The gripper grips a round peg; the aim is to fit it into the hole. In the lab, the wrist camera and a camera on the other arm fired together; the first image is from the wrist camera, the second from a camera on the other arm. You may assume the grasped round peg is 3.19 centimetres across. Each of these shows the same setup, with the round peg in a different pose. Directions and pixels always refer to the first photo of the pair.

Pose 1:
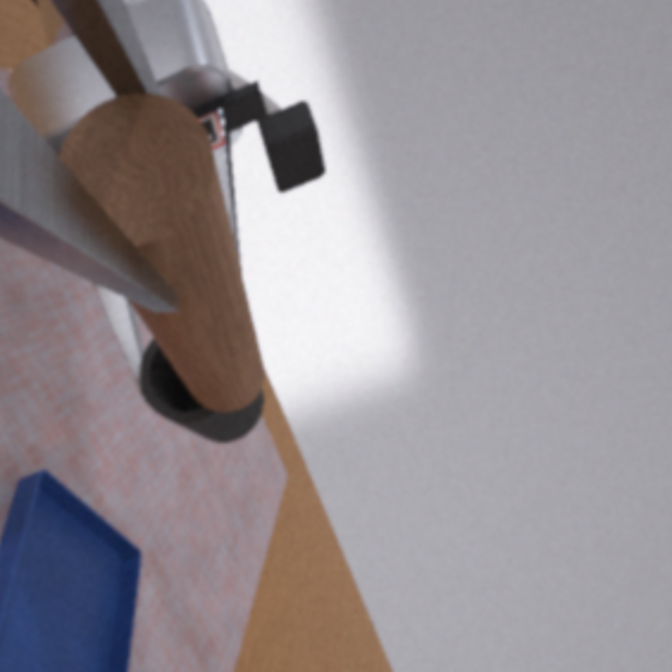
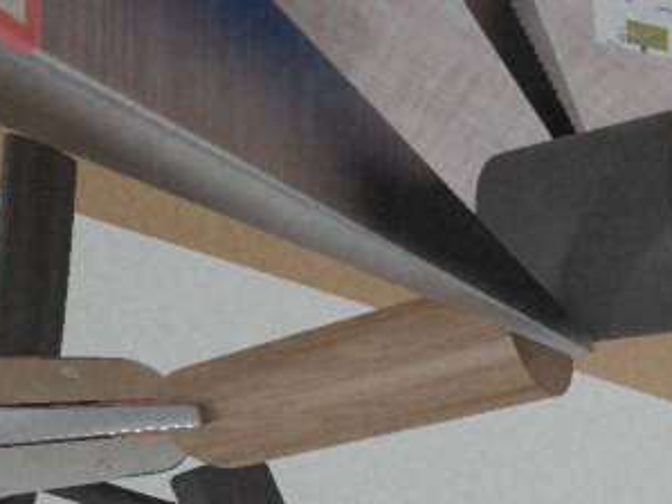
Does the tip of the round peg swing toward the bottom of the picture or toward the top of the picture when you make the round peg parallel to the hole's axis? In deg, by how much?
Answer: up, 4 deg
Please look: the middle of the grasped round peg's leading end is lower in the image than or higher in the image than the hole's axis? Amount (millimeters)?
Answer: lower, 2.0 mm

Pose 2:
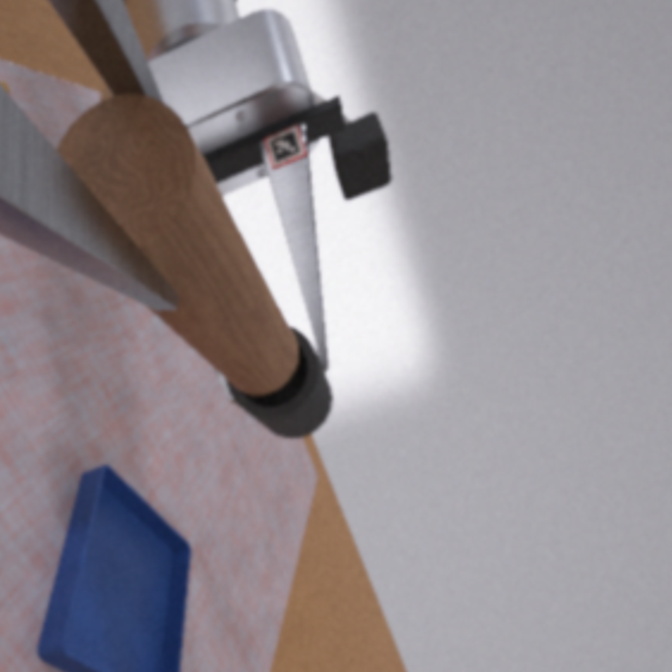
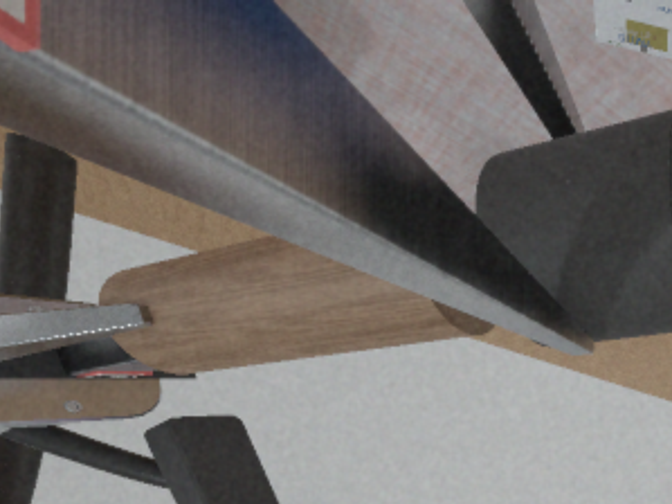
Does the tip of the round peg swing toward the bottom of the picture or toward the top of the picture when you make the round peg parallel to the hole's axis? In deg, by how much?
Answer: 0 deg
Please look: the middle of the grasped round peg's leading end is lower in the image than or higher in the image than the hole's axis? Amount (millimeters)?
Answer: 0.0 mm
